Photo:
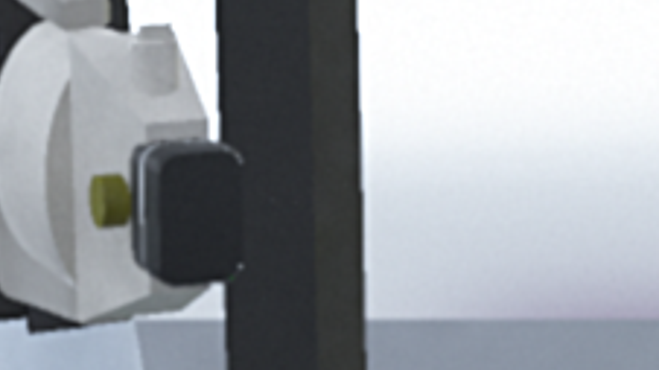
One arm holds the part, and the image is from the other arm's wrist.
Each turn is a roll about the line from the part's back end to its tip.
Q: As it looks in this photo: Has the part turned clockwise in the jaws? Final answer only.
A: yes

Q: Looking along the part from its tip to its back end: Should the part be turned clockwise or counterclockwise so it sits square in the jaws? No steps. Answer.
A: counterclockwise
